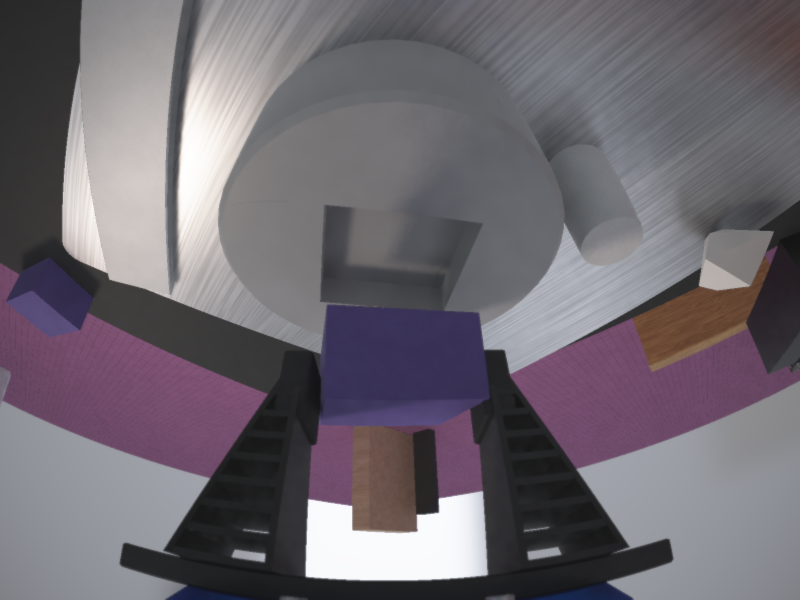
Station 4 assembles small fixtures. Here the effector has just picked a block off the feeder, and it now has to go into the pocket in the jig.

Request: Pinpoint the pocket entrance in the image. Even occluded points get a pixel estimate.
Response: x=392, y=266

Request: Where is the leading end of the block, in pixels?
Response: x=390, y=336

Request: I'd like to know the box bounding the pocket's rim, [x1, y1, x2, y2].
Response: [320, 204, 483, 312]

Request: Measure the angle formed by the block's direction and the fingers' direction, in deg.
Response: 16°

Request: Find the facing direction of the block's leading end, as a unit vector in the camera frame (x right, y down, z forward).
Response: [-0.05, -0.89, 0.45]

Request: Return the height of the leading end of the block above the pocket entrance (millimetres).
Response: 17 mm

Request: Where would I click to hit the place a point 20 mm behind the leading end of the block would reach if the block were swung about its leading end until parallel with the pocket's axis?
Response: x=391, y=404

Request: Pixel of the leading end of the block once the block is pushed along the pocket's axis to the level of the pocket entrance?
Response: x=390, y=289

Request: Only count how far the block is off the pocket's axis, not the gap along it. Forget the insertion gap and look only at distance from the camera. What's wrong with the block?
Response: Too far from the camera.

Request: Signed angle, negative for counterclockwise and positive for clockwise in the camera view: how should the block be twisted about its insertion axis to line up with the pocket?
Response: -2°

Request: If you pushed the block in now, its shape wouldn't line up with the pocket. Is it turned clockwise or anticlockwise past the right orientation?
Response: It's turned clockwise past it.

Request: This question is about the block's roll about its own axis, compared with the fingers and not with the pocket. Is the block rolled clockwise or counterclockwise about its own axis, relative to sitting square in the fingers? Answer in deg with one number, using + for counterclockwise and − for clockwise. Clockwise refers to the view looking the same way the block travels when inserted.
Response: -12

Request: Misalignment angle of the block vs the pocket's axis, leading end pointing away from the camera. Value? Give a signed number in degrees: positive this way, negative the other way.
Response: -10

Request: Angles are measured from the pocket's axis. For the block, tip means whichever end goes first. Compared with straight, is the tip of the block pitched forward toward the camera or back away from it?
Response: The tip is pitched forward toward the camera.

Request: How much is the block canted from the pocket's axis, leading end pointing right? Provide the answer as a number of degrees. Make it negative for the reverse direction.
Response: -1
